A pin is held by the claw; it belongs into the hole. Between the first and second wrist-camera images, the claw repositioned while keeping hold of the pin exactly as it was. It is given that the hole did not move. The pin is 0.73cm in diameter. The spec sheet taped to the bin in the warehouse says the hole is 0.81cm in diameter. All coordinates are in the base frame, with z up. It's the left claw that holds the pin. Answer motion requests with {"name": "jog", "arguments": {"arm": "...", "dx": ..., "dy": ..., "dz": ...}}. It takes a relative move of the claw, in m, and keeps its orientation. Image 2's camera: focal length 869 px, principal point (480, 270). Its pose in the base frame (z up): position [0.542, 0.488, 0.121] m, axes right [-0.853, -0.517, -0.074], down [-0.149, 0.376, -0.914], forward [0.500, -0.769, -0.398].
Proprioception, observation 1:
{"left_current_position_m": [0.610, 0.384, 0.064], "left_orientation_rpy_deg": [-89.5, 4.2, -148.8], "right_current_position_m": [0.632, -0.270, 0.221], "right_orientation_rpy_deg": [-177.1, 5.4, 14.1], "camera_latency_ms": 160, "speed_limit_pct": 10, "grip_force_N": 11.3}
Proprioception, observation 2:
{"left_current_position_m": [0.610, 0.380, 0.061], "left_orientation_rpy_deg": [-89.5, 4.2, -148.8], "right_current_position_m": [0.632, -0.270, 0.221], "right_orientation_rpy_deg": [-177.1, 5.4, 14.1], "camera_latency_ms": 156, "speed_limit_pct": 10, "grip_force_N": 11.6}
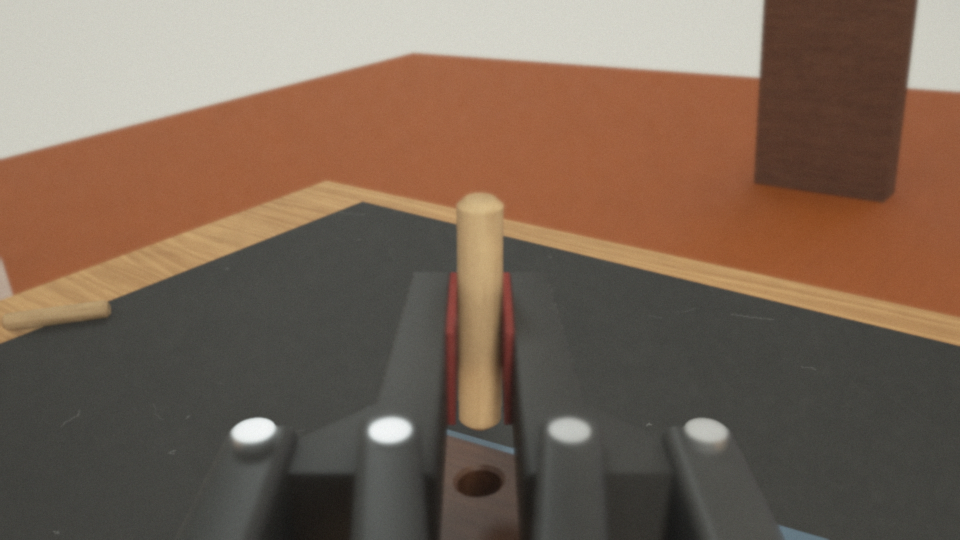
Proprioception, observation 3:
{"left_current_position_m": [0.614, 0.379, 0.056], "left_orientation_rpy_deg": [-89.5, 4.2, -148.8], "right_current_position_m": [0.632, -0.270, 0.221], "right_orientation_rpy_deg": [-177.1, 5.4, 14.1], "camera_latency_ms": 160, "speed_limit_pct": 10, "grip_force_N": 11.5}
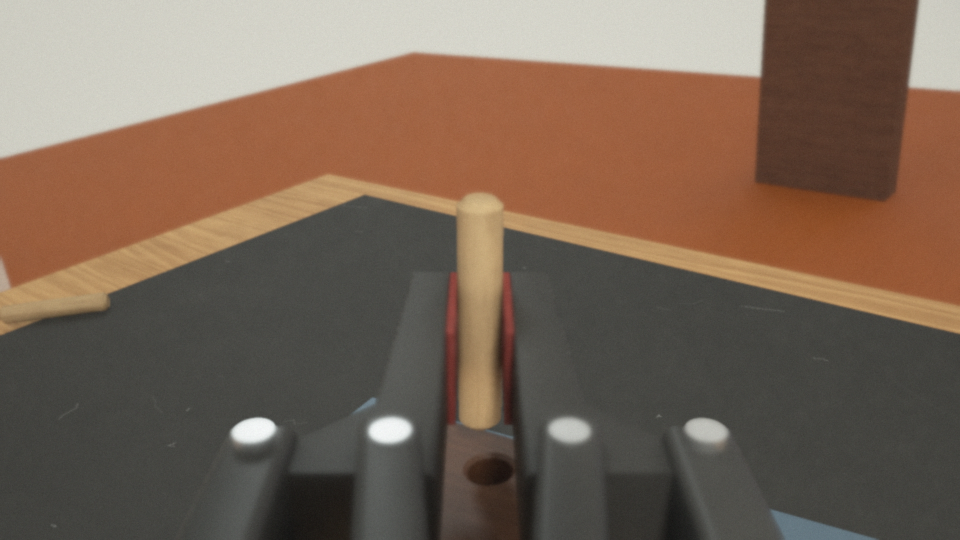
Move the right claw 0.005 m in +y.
{"name": "jog", "arguments": {"arm": "right", "dx": 0.000, "dy": 0.005, "dz": 0.000}}
